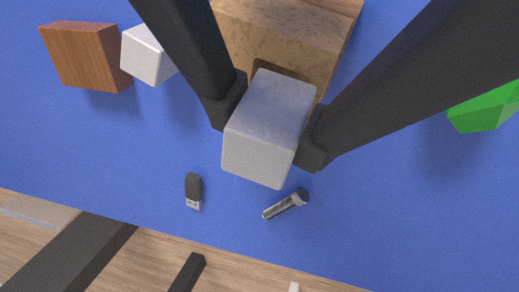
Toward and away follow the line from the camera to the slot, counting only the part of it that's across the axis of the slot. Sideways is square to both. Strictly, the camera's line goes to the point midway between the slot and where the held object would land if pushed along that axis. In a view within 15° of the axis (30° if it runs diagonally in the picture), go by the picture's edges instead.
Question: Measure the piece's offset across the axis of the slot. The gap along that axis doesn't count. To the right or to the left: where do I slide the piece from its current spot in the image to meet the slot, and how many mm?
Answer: To the left, 3.5 mm
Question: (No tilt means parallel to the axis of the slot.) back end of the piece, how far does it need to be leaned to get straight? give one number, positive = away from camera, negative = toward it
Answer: -4°
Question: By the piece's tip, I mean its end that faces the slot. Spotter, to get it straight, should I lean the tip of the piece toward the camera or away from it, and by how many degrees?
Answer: Away from the camera, 4°
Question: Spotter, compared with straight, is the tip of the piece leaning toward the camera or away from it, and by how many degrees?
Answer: Toward the camera, 4°
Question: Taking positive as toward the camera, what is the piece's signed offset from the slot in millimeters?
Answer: +2.4 mm
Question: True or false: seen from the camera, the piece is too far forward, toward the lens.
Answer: True
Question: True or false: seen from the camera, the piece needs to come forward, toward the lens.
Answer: False
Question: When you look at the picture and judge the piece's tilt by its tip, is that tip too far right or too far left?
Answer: The tip is too far left.
